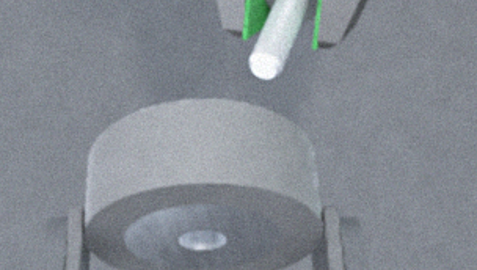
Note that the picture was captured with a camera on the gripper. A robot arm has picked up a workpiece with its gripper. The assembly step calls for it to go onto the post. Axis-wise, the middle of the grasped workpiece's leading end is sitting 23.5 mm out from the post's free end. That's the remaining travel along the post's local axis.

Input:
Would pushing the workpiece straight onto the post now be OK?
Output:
Not yet. Swing the workpiece's rear end 22° left, pivoting on its leading end. Move the workpiece 3.1 mm right and 2.7 mm away from the camera. Then guide it straight on.

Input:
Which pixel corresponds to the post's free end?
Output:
(263, 69)

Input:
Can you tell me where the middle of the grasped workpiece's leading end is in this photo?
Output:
(200, 161)

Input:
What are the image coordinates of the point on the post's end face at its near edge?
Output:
(267, 61)

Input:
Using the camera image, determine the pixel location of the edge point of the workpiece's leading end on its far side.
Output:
(179, 210)

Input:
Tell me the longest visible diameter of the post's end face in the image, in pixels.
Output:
24

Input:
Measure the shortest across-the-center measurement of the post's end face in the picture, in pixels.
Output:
17

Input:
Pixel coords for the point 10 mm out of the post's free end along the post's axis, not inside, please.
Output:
(244, 113)

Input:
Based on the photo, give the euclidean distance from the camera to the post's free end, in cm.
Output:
11.9 cm

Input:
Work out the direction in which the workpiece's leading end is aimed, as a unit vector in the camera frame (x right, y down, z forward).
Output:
[0.00, -0.89, 0.46]

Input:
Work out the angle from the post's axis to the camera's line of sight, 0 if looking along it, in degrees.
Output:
47

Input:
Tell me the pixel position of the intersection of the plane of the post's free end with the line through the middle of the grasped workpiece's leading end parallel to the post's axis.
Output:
(250, 51)

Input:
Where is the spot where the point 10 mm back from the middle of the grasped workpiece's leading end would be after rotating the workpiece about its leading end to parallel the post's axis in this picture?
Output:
(176, 216)
